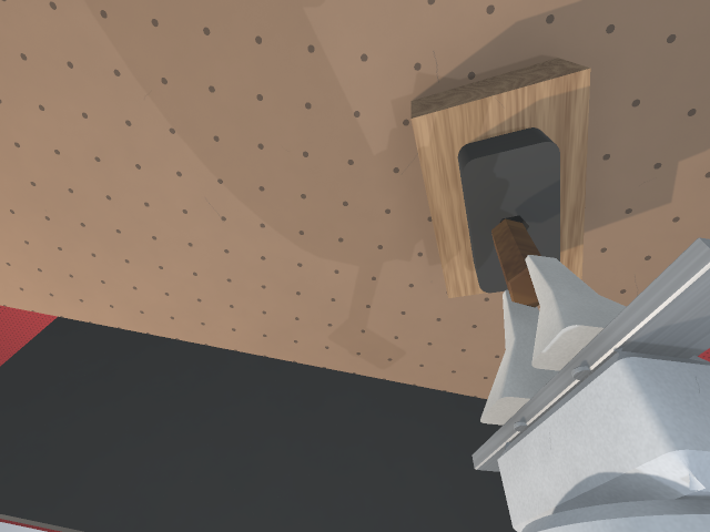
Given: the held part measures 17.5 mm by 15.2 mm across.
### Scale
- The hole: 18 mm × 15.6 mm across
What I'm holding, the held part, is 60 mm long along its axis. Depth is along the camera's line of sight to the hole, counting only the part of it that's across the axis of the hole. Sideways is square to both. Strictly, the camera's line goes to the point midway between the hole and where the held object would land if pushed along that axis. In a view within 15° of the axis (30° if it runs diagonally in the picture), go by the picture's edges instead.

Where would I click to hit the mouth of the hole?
(511, 229)
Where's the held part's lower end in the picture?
(507, 234)
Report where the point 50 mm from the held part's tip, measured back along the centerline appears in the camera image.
(526, 276)
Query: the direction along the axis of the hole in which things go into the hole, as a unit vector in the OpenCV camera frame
[0.13, -0.57, 0.81]
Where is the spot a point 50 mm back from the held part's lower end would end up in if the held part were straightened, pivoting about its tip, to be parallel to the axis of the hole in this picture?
(533, 295)
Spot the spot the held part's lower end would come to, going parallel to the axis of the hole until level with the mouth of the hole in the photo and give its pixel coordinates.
(504, 224)
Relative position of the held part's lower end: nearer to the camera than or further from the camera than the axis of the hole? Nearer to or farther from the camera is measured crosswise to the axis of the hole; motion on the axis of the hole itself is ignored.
Nearer
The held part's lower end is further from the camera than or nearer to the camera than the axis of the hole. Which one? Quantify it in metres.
Nearer, 0.0045 m
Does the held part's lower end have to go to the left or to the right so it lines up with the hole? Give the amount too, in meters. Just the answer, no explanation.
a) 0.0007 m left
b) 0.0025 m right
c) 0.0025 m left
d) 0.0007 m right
b
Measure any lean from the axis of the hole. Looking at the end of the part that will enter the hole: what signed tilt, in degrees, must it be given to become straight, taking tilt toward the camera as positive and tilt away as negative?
11°
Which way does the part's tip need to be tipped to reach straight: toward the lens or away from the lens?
Toward the lens, by 11°.
